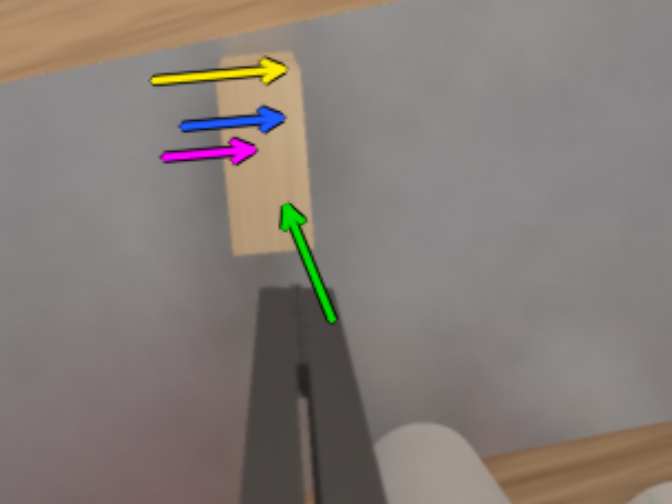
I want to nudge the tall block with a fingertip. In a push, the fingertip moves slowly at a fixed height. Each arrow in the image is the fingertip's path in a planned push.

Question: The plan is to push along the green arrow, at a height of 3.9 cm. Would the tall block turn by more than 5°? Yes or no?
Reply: No
